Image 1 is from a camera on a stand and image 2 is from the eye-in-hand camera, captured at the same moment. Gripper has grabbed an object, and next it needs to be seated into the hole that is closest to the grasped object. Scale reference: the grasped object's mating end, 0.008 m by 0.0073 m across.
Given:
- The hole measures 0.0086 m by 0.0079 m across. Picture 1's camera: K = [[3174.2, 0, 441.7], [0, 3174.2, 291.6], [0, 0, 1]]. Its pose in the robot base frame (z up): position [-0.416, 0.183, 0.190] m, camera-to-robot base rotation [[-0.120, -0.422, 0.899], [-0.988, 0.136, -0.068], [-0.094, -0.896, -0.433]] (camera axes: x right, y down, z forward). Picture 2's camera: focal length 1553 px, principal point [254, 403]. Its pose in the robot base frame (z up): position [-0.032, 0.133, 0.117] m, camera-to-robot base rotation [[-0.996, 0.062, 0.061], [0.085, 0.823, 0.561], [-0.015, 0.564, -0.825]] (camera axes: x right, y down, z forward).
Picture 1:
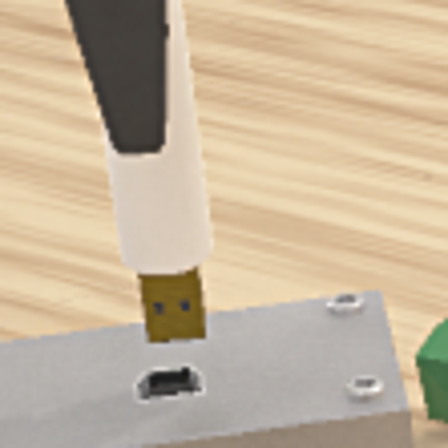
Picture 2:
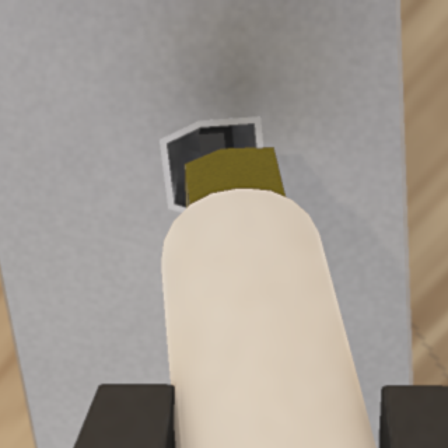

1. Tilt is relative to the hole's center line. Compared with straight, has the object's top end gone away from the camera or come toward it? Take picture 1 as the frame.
Toward
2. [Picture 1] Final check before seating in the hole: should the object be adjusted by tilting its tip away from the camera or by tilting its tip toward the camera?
It should be adjusted by tilting its tip 6.0° toward the camera.
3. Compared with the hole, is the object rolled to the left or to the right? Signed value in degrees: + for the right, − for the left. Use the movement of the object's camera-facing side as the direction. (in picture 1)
-4.7
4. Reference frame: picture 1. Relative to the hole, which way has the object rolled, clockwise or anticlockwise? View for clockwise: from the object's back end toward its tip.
Clockwise
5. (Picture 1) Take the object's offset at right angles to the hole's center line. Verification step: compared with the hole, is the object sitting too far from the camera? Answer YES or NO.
NO
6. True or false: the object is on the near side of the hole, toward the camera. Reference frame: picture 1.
True
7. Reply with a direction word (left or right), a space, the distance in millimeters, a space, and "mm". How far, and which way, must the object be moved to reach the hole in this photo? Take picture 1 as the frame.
left 2 mm
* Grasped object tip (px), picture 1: [177, 328]
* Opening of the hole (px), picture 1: [168, 383]
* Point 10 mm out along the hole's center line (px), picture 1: [159, 318]
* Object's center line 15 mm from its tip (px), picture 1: [164, 234]
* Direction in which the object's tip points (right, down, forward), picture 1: [0.07, 0.85, 0.52]
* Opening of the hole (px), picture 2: [214, 170]
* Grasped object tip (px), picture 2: [229, 192]
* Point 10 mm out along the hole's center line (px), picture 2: [210, 223]
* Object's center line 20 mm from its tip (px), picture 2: [250, 312]
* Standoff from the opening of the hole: 9 mm
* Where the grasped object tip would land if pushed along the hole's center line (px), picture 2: [232, 145]
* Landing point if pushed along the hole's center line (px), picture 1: [186, 386]
